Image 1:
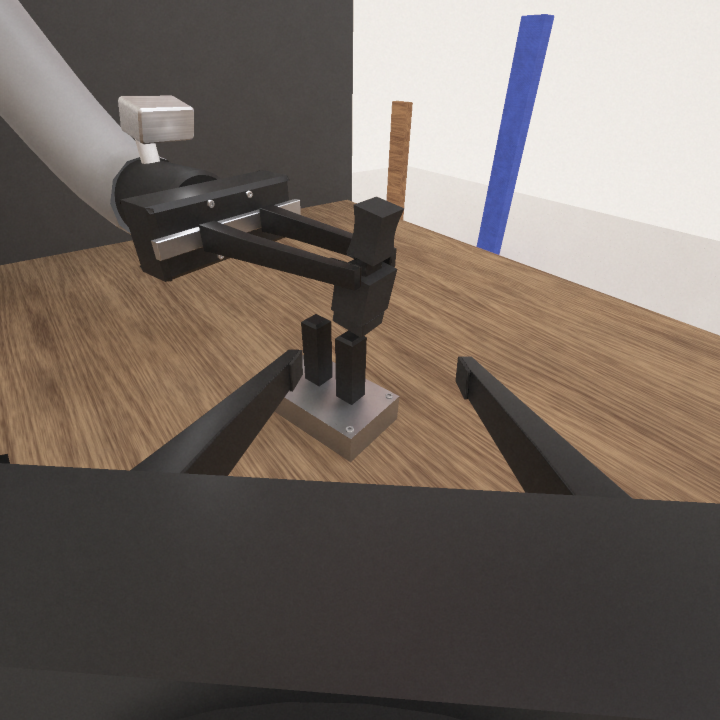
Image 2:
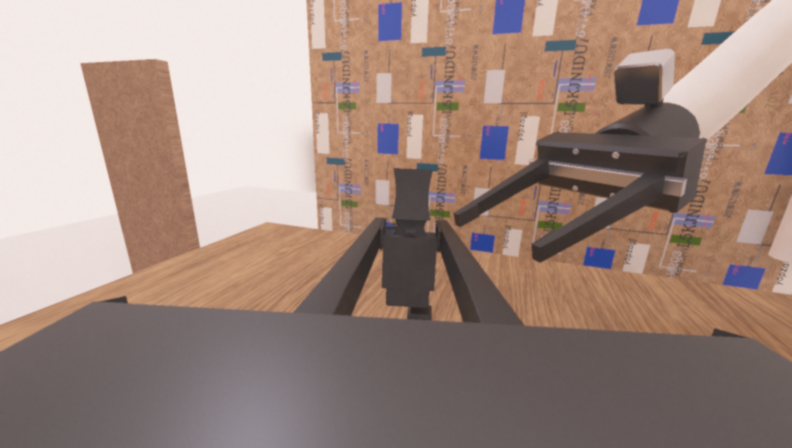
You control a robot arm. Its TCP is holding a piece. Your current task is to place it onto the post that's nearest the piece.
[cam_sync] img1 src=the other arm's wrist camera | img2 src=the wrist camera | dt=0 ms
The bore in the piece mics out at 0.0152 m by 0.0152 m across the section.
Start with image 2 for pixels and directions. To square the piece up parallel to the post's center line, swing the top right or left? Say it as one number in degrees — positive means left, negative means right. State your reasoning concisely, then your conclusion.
Lower end at (407, 299)
50 mm back along its center line: (411, 217)
If it were straight, that would be at (410, 220)
The difference has a component of 0.0 px left
At about 1.75 px/mm, that's 0.0 / 1.75 = 0.0 mm
Its top leans asin(0.0 / 50) = 0° that way
Final answer: 0
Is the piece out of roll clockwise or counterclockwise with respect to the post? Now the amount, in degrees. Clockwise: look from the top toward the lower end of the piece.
3° counterclockwise
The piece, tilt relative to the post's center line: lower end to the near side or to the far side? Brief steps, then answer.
Lower end at (407, 299)
50 mm back along its center line: (411, 217)
If it were straight, that would be at (410, 220)
The difference has a component of 4.2 px to the far side
At about 0.49 px/mm, that's 4.2 / 0.49 = 8.6 mm
Its top leans asin(8.6 / 50) = 10° that way, so its lower end points to the near side
Final answer: near side
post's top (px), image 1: (350, 335)
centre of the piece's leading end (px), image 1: (357, 321)
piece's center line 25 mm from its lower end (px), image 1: (363, 289)
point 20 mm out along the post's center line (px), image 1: (351, 308)
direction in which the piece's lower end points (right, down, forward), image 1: [-0.16, 0.73, 0.66]
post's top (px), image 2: (419, 309)
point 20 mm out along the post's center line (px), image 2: (421, 279)
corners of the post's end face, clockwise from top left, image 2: (411, 303), (428, 304), (428, 314), (410, 313)
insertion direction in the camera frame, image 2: [-0.03, 0.95, 0.30]
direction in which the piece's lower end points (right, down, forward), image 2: [-0.04, 0.99, 0.13]
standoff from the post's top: 6.8 mm
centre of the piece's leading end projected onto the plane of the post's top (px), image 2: (406, 308)
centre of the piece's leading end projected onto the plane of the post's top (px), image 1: (357, 330)
